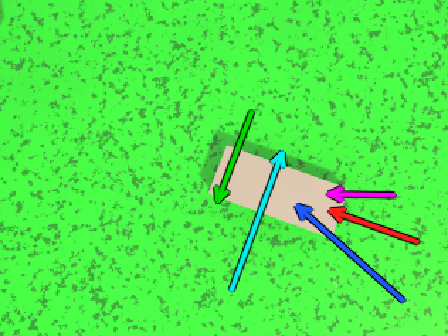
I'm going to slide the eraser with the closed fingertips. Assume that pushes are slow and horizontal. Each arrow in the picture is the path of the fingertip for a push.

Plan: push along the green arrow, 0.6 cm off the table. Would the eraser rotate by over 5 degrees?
Yes

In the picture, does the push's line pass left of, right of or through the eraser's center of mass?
Left of it

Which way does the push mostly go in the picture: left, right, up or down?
down

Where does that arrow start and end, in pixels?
From [251, 112] to [217, 200]
